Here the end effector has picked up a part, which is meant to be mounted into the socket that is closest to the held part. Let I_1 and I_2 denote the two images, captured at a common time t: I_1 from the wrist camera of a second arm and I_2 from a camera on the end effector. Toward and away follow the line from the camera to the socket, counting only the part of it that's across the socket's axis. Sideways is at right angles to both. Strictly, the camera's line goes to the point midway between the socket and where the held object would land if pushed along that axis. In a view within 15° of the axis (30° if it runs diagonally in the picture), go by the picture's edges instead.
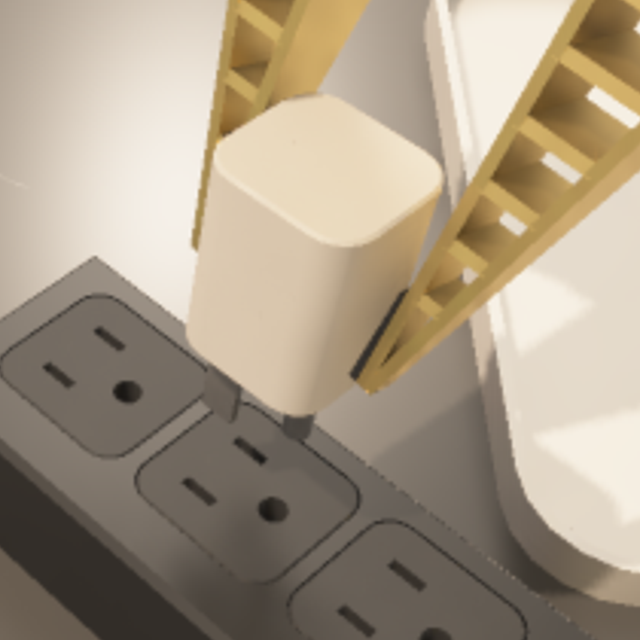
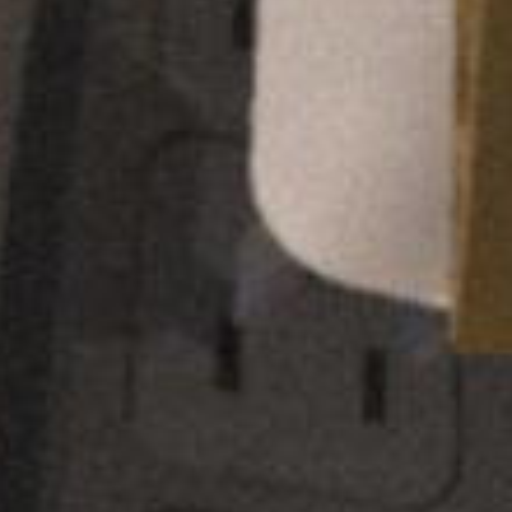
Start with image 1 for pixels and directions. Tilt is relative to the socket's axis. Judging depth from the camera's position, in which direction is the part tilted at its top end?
Away from the camera's position

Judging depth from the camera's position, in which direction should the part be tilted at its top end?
Toward the camera's position

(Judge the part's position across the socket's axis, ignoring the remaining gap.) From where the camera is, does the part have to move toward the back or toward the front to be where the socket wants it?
front

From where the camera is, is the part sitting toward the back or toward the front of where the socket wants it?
back

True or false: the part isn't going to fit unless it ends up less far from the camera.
True
